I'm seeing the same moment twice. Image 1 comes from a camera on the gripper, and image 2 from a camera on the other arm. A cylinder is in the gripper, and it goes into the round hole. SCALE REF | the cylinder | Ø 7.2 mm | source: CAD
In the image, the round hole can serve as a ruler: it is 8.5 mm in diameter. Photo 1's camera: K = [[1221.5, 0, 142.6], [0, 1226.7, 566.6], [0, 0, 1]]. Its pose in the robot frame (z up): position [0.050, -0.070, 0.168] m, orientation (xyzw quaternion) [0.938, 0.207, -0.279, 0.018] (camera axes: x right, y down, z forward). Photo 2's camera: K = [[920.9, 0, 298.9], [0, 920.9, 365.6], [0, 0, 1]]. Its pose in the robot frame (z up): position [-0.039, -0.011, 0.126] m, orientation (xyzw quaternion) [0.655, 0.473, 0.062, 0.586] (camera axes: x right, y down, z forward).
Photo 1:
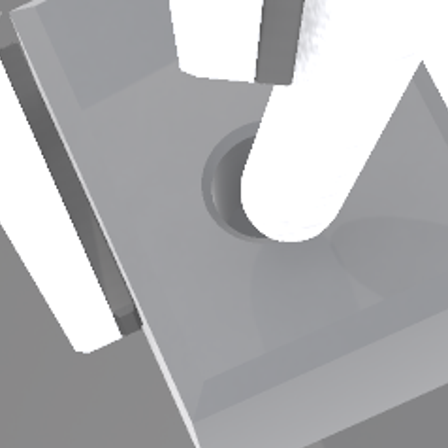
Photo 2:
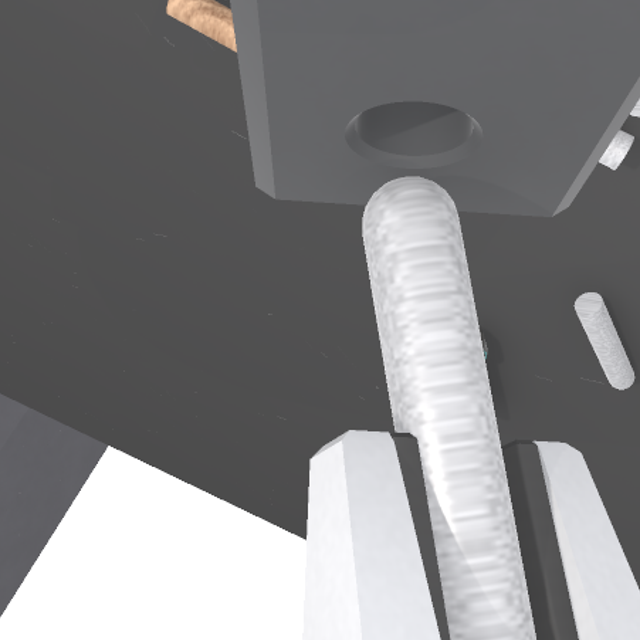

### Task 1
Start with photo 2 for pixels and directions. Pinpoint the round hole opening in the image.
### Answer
[413, 137]
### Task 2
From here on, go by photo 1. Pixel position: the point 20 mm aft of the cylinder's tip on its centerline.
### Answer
[355, 48]
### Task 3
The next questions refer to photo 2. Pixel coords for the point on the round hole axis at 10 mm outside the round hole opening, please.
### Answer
[406, 267]
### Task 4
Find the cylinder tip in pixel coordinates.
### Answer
[402, 181]
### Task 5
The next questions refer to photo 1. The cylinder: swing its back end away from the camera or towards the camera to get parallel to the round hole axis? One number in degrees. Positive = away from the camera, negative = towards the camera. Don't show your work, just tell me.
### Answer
0
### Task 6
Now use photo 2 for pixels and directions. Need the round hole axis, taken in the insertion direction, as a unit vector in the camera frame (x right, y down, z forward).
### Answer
[0.08, -0.97, 0.24]
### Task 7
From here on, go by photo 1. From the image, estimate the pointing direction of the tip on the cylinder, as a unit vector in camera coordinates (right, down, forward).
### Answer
[-0.10, 0.18, 0.98]
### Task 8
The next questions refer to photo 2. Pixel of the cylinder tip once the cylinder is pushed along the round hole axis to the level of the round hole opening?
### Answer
[403, 159]
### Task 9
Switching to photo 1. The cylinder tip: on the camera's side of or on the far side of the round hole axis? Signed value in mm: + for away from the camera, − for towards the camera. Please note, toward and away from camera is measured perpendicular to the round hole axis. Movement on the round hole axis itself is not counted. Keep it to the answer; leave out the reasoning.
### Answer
-3.5
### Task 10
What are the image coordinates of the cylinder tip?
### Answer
[281, 212]
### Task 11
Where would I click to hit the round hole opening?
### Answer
[267, 181]
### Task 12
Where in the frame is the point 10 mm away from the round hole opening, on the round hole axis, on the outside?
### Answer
[262, 110]
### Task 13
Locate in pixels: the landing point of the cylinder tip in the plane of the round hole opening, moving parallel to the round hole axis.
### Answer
[282, 223]
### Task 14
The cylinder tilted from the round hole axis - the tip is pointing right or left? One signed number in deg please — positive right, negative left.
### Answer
-13
